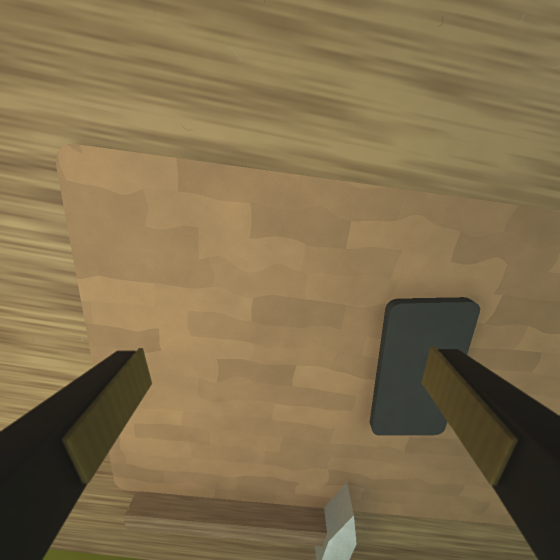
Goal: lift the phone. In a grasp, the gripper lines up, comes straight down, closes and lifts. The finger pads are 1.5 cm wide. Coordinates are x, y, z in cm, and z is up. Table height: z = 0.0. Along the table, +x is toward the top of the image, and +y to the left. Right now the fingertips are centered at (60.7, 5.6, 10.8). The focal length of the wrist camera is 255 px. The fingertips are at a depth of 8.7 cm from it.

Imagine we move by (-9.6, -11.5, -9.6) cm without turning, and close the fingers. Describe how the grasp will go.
The fingers miss it, and close on air.

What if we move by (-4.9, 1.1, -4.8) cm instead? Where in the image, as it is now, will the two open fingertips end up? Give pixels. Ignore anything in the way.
(186, 376) and (346, 375)

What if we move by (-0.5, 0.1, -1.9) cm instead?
(170, 345) and (396, 343)
